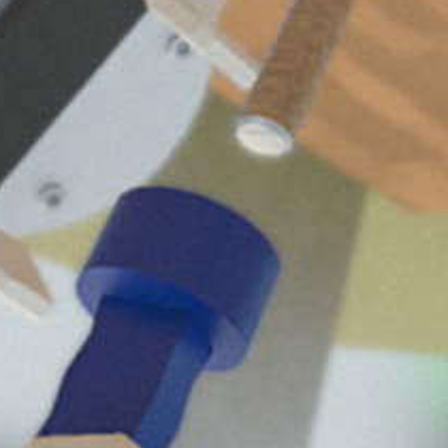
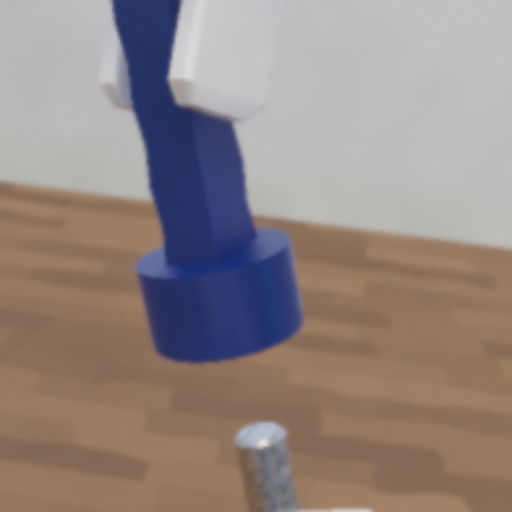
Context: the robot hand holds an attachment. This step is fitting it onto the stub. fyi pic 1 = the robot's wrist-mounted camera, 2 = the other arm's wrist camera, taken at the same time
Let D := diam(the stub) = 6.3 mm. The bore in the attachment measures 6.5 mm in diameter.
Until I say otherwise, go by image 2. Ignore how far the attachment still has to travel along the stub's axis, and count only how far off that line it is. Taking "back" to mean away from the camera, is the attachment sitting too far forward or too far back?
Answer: too far forward

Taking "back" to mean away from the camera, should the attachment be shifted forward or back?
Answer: back

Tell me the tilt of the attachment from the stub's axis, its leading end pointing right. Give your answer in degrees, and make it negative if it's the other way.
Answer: 0

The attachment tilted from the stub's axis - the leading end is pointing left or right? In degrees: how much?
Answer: 0°

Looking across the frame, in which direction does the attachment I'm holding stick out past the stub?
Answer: To the left.

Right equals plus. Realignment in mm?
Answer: 1 mm
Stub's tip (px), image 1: (260, 140)
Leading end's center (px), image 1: (196, 238)
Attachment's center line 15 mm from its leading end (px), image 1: (137, 366)
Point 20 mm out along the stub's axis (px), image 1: (188, 298)
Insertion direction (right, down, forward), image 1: [0.44, -0.78, 0.45]
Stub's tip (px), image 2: (259, 431)
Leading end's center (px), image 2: (229, 333)
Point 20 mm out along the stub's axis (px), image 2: (228, 274)
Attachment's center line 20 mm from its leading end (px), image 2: (195, 163)
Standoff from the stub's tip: 13 mm
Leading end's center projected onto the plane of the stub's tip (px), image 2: (249, 438)
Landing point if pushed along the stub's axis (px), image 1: (244, 135)
